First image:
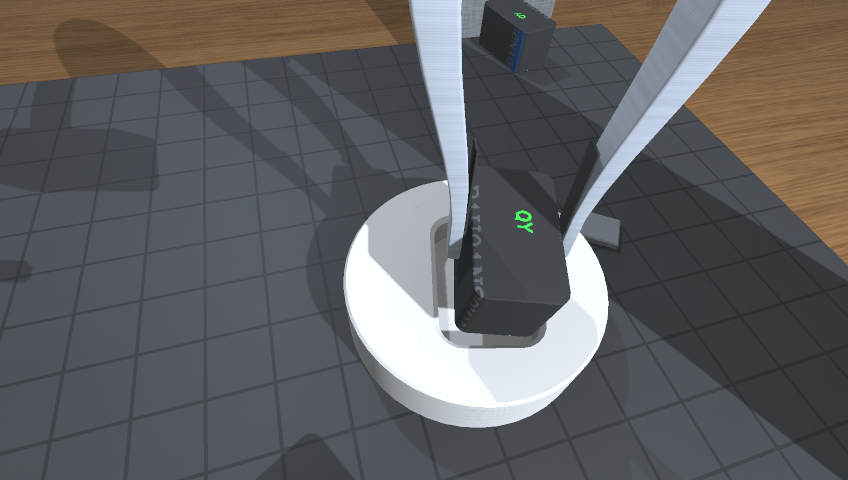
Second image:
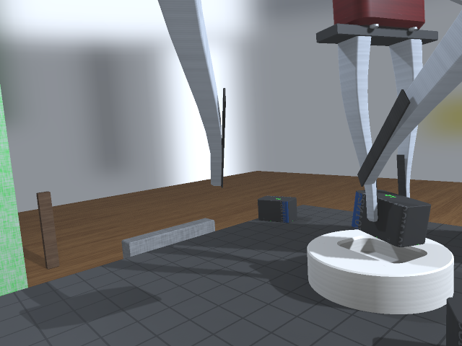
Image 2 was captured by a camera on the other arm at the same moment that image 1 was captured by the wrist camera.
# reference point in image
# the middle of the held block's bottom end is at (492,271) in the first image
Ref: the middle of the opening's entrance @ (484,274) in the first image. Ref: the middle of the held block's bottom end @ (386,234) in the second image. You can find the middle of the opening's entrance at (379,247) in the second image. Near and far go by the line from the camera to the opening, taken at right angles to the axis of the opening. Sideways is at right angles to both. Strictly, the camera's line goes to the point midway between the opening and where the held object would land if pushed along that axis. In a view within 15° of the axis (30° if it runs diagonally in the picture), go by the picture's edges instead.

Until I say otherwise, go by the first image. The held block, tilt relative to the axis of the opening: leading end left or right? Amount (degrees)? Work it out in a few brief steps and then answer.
Leading end at (492,271)
20 mm back along its center line: (511,239)
If it were straight, that would be at (504,232)
The difference has a component of 8.3 px right
At about 3.63 px/mm, that's 8.3 / 3.63 = 2.3 mm
Its tail end leans asin(2.3 / 20) = 7° that way, so its leading end points left
Answer: 7 deg left
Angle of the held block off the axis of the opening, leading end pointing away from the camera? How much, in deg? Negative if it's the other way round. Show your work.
If it were straight, the held block would be seen about 35° from end-on
It's seen about 31° from end-on
Its tail end leans 35 - 31 = 4° closer to the camera, so its leading end points farther from the camera
Answer: +4
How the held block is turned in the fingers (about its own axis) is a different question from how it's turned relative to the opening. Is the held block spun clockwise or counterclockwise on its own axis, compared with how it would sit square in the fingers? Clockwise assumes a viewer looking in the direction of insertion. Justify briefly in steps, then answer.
Across its leading end, its midline runs from (453,267) to (530,274)
Square in the fingers, that would run from (453,269) to (530,272)
So it's rolled about 3° clockwise
Answer: Clockwise
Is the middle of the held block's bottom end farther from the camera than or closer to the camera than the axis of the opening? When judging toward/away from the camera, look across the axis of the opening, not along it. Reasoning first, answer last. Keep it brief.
The first image: leading end at (492,271), opening at (484,274)
The second image: leading end at (386,234), opening at (379,247)
Let g be the gap along the axis, d the offset away from the first image's camera, and s the offset to the right in the first image
s ≈ 2.1 mm
In the first image it looks 1.9 mm out along the axis: 0.56 g + 0.83 d - 0.01 s = 1.9
In the second image it looks 9.1 mm out along the axis: 0.95 g + 0.28 d + 0.15 s = 9.1
Solving: g = 10.7 mm, d = -4.9 mm
Answer: Closer
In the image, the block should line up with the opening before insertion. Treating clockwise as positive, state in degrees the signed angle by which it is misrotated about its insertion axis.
+3°
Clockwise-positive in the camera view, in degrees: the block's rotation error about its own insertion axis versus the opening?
3°
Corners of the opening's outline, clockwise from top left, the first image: (433,218), (520,219), (545,342), (440,343)
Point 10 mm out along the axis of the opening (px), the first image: (489,258)
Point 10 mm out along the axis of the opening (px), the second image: (379,233)
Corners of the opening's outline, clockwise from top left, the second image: (334,243), (367,234), (429,252), (394,264)
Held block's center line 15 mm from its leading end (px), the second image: (389,212)
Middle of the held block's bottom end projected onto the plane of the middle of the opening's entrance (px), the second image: (386,249)
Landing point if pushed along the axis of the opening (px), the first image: (486,288)
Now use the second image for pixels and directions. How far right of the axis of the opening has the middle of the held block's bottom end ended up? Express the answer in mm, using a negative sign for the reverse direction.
+4.3
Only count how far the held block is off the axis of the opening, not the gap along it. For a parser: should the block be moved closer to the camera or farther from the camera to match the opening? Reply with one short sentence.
It should be moved farther from the camera.
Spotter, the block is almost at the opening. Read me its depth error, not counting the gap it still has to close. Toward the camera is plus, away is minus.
+3.4 mm
